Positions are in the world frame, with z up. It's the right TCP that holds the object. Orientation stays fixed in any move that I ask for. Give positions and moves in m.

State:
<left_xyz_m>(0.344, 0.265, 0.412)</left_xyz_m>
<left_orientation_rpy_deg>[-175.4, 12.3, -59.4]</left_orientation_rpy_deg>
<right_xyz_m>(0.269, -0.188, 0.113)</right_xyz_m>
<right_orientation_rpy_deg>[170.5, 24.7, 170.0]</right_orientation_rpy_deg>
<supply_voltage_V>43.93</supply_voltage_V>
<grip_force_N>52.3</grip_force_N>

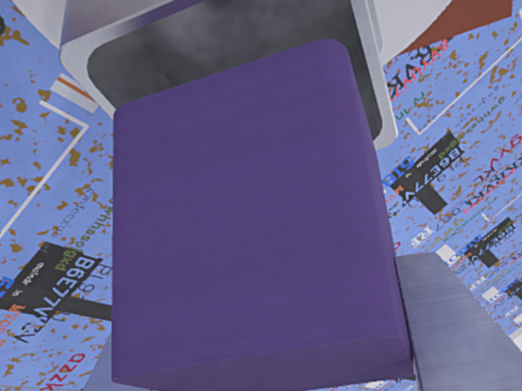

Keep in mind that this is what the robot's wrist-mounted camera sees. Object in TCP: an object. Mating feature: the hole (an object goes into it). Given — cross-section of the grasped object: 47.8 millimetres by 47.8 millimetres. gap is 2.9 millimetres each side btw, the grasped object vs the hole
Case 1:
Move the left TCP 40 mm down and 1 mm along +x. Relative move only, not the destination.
(0.001, 0.000, -0.040)
